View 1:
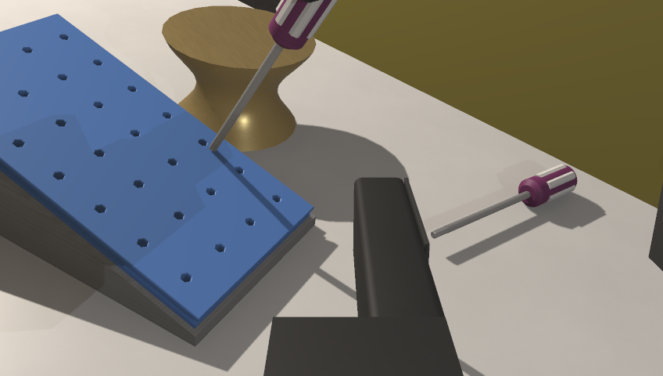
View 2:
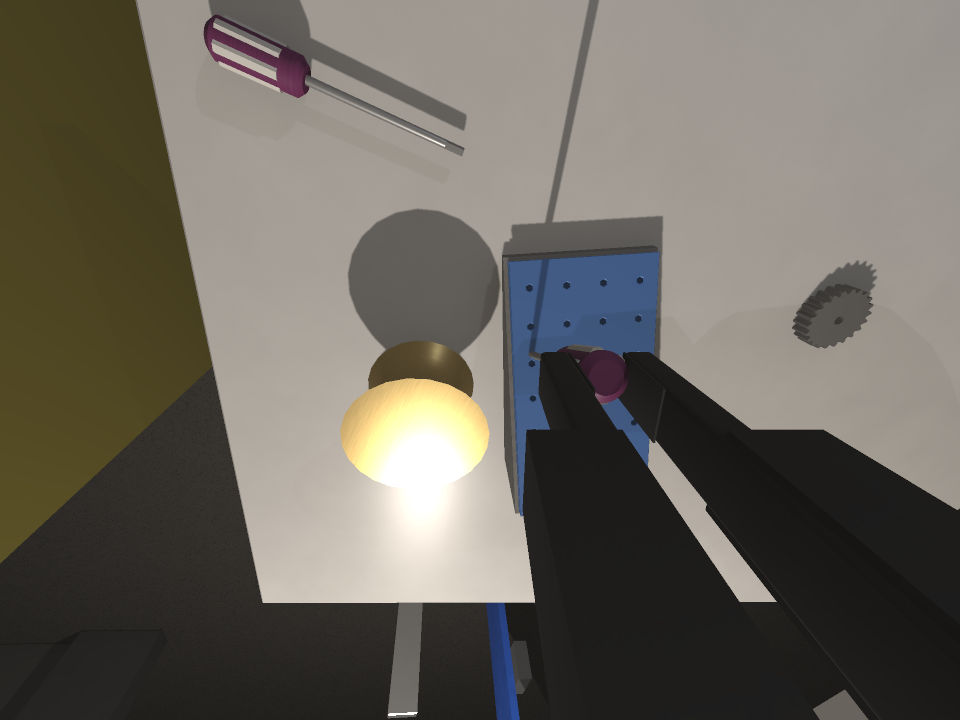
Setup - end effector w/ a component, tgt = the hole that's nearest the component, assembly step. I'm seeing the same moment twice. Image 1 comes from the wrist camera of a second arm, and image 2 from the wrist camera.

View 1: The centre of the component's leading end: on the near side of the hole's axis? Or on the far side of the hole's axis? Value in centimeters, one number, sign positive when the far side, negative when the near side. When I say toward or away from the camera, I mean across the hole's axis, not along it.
-0.26
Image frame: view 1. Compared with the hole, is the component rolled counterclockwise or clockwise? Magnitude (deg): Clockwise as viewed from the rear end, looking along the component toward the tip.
Hard to tell from this view: somewhere between 25° clockwise and 11° counterclockwise. A closer look or another angle would help.
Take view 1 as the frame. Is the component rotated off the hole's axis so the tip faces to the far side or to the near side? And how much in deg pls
4° to the far side
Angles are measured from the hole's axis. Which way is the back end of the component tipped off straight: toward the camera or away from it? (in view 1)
The back end is tipped toward the camera.
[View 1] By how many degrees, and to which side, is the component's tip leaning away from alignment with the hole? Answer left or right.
9 degrees, left
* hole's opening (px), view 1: (203, 142)
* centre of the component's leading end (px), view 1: (212, 148)
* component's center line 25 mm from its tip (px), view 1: (232, 118)
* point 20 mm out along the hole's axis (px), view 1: (213, 114)
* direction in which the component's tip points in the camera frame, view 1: [-0.51, 0.56, 0.66]
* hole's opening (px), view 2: (531, 363)
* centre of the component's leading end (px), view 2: (531, 354)
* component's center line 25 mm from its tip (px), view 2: (539, 357)
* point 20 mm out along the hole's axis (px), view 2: (538, 371)
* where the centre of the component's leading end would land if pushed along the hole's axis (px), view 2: (531, 354)
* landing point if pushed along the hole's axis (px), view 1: (212, 149)
